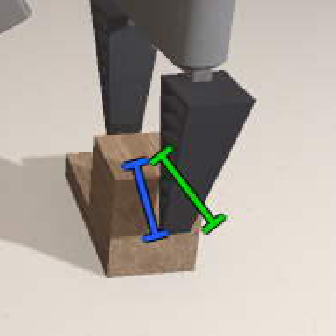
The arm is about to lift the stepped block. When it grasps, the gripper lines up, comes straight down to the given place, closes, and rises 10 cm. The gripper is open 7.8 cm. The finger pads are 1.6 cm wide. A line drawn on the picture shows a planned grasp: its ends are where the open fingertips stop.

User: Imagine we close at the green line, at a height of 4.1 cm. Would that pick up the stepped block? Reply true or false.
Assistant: true
